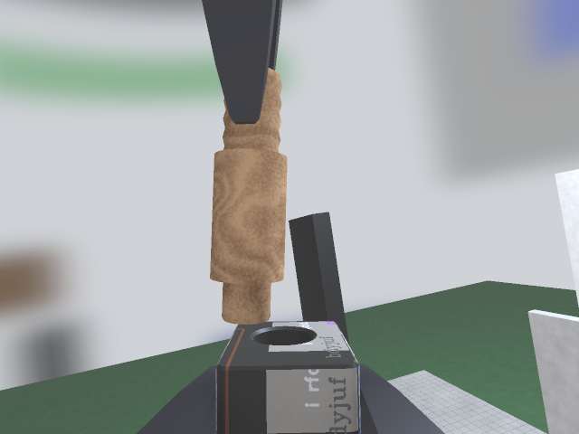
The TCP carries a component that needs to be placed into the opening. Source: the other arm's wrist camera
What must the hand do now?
Tilt the component's tail end 2° left, pivoting on its tip. Shift the component 1.2 cm right and 2.0 cm closer to the camera. Then push it straight in.
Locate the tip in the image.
(246, 318)
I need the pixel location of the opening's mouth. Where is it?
(283, 334)
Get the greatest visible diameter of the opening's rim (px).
61
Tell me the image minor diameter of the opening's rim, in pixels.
17
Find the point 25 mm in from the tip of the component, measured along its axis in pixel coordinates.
(248, 246)
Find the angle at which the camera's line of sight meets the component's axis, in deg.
76
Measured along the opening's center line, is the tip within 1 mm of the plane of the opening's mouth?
yes
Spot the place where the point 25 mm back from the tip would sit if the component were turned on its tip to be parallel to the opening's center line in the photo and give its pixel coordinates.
(245, 246)
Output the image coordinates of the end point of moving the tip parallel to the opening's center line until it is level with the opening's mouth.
(246, 319)
